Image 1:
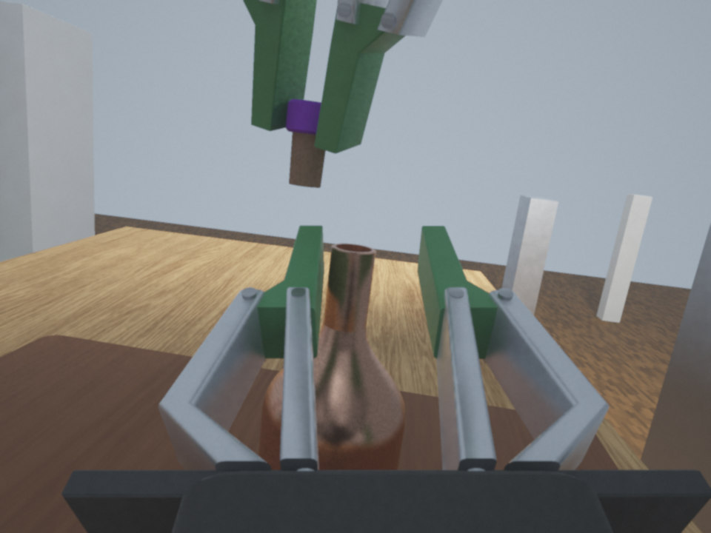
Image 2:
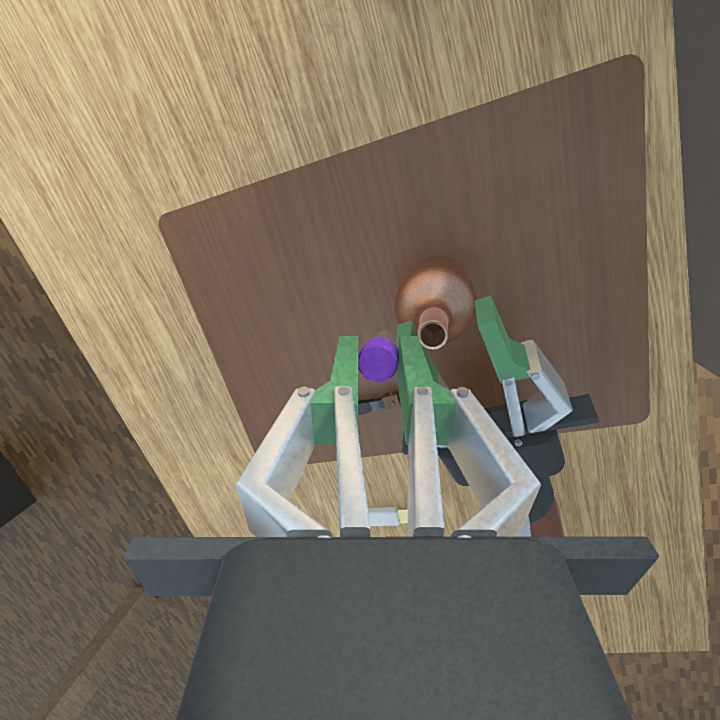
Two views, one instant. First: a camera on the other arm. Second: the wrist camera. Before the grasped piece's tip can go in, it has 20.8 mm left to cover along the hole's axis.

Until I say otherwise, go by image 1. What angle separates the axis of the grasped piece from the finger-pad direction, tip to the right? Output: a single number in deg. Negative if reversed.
10
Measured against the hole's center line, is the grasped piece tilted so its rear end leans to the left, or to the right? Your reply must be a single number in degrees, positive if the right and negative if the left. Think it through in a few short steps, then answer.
Tip at (304, 185)
30 mm back along its center line: (312, 107)
If it were straight, that would be at (311, 107)
The difference has a component of 0.9 px to the right
At about 2.62 px/mm, that's 0.9 / 2.62 = 0.3 mm
Its rear end leans asin(0.3 / 30) = 1° that way, so its tip points to the left
Answer: 1
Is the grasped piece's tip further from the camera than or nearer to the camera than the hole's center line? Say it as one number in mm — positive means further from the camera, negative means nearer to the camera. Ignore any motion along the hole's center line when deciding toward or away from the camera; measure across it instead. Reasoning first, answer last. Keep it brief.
Image 1: tip at (304, 185), hole at (353, 247)
Image 2: tip at (385, 342), hole at (432, 335)
Let g be the gap along the axis, d the offset away from image 1's camera, and s the offset to the right in image 1
s ≈ -21.8 mm
In image 1 it looks 22.4 mm out along the axis: 0.98 g + 0.2 d + 0.01 s = 22.4
In image 2 it looks 4.8 mm out along the axis: 0.31 g - 0.87 d - 0.39 s = 4.8
Solving: g = 20.7 mm, d = 11.6 mm
Answer: 11.6
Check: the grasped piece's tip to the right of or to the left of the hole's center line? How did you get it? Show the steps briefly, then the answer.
Tip at (304, 185), hole at (353, 247)
Gap along the axis ≈ 20.8 mm
Pushed straight in, it lands at (300, 236)
Its miss has a component of 54.6 px to the left
Scale that way ≈ 2.51 px/mm
Offset = 54.6 / 2.51 = 21.8 mm
Answer: left
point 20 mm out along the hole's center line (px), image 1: (360, 196)
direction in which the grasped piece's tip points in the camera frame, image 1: [-0.13, 0.96, 0.23]
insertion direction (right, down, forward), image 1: [-0.12, 0.97, 0.23]
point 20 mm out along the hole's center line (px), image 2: (431, 347)
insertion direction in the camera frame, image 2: [0.18, -0.39, 0.91]
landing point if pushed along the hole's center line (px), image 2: (390, 330)
